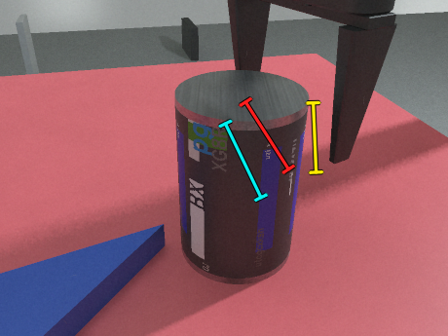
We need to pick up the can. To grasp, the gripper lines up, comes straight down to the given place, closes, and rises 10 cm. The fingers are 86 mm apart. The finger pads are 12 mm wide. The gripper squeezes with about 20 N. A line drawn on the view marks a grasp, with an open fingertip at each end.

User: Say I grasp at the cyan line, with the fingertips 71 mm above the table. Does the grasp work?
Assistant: Yes.
